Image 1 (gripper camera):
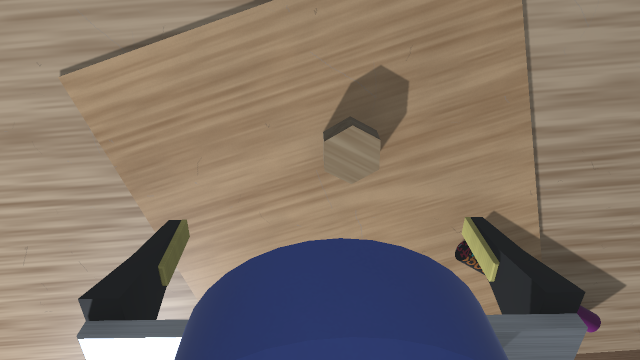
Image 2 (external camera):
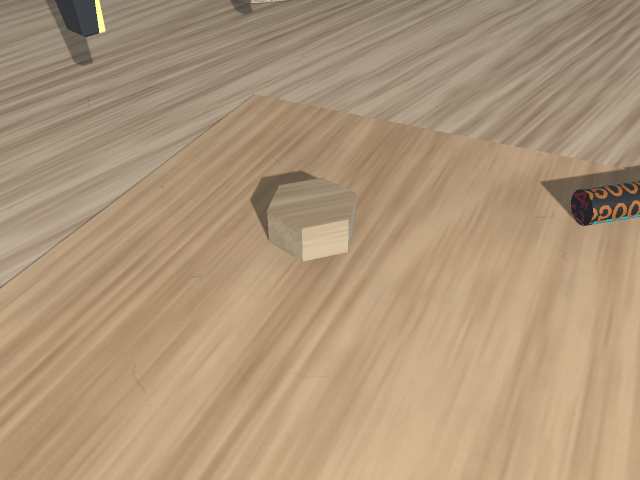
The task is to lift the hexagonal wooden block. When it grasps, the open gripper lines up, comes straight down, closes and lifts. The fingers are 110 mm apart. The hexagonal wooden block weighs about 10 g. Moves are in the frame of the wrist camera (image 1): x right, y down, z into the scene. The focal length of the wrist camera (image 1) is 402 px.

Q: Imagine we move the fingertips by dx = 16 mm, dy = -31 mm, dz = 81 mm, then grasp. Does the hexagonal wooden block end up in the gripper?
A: No

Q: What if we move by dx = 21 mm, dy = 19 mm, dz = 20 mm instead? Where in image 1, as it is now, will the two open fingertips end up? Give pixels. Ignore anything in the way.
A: (250, 264) and (493, 261)

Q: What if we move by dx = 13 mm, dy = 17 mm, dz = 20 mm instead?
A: (231, 261) and (475, 258)

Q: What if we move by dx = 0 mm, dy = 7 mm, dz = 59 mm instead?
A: (224, 227) and (424, 225)

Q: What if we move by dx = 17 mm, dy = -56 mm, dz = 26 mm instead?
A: (244, 99) and (480, 98)

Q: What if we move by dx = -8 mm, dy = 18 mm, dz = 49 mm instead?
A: (204, 250) and (415, 248)

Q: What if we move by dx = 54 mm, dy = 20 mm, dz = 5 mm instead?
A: (324, 275) and (588, 272)

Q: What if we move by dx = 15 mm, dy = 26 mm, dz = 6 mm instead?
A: (229, 290) and (493, 286)
